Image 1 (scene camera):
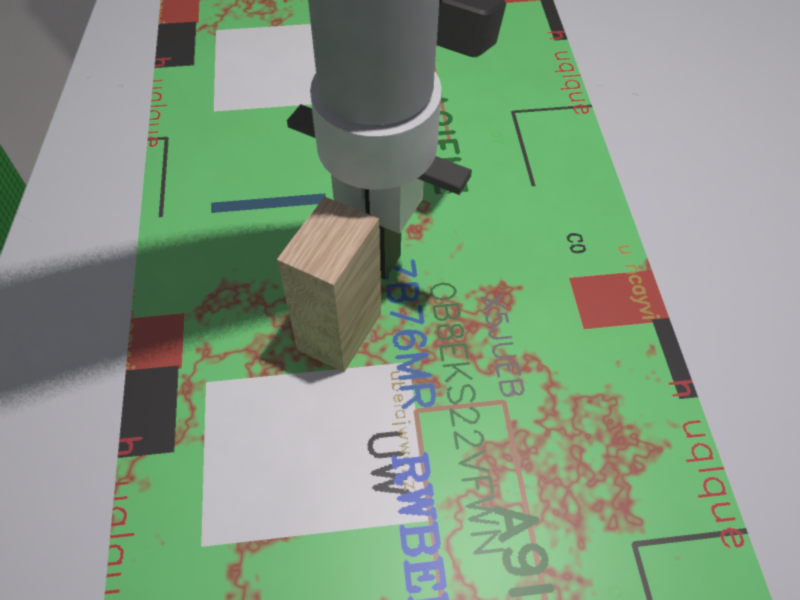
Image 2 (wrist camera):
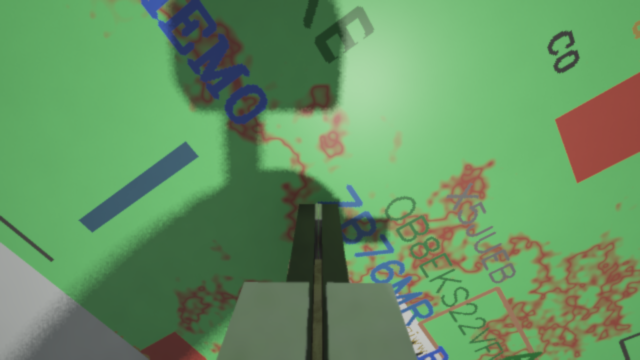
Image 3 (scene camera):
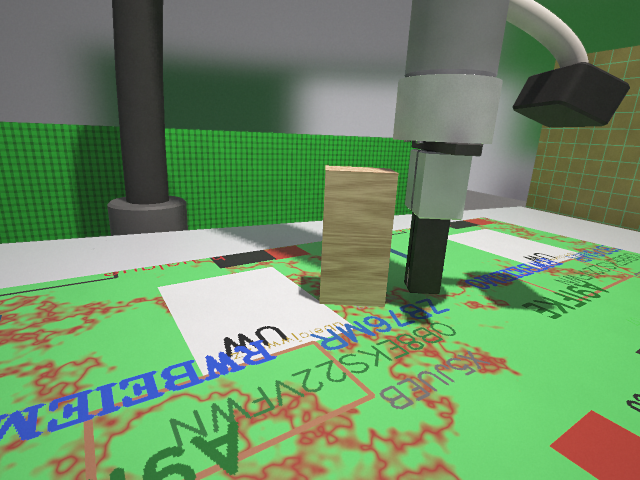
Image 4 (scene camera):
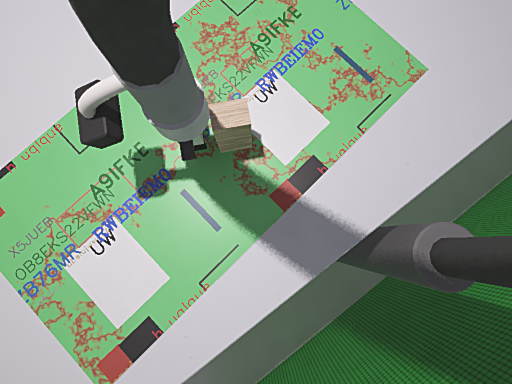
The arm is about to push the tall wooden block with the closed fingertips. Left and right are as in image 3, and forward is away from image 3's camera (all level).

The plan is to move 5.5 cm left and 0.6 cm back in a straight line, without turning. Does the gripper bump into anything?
Yes.
